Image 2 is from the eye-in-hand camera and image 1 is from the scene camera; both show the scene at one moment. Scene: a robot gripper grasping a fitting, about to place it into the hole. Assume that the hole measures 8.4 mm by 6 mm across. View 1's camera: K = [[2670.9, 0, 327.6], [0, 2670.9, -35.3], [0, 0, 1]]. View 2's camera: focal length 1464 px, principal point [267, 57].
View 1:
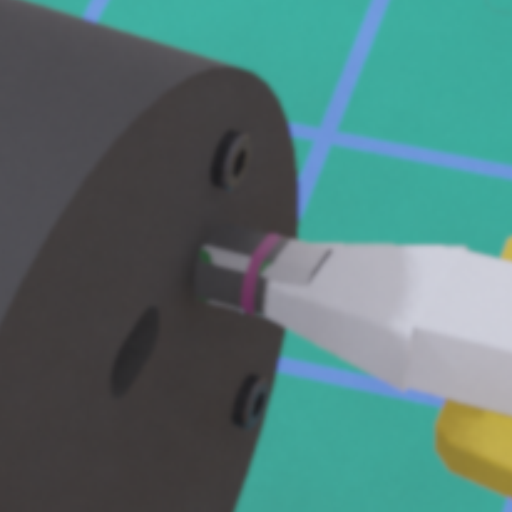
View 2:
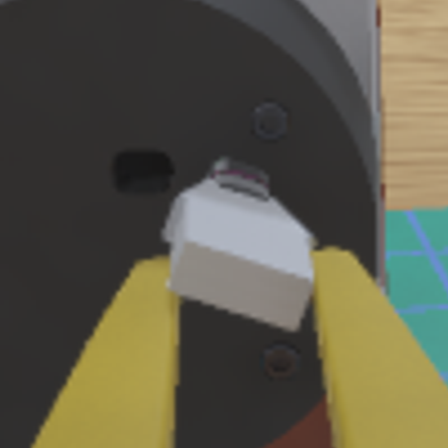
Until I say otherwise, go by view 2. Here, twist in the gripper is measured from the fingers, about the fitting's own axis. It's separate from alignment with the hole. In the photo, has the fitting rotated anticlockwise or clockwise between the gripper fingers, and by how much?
It has rotated 22° clockwise between the fingers.
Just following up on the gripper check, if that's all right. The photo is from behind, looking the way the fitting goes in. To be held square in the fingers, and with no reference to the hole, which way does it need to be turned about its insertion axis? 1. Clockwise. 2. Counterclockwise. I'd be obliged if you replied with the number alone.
2
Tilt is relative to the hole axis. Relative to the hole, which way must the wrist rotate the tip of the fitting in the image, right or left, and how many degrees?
Right, 5 degrees
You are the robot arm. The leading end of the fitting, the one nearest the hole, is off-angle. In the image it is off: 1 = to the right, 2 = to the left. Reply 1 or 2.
2
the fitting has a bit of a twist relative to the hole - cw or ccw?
cw
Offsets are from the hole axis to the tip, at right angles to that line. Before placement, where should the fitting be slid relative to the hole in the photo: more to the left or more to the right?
It should be slid more to the left.
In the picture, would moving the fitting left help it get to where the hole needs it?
Yes
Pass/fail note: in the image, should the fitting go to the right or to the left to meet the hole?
To the left
